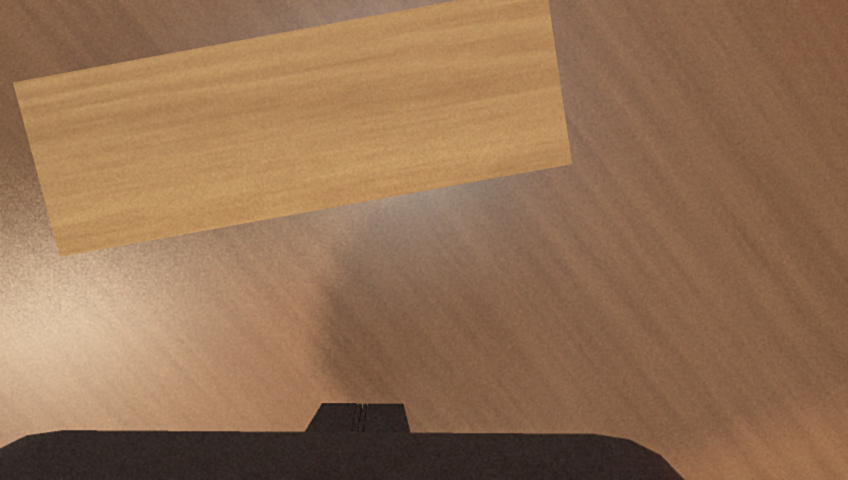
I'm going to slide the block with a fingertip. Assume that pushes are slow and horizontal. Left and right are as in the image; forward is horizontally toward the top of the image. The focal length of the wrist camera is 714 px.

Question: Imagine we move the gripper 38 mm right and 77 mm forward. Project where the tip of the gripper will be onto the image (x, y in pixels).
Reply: (553, 54)

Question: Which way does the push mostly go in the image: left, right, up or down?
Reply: up

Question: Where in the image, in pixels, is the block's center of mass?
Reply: (303, 123)

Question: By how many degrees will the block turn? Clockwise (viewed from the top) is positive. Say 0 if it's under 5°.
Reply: -23
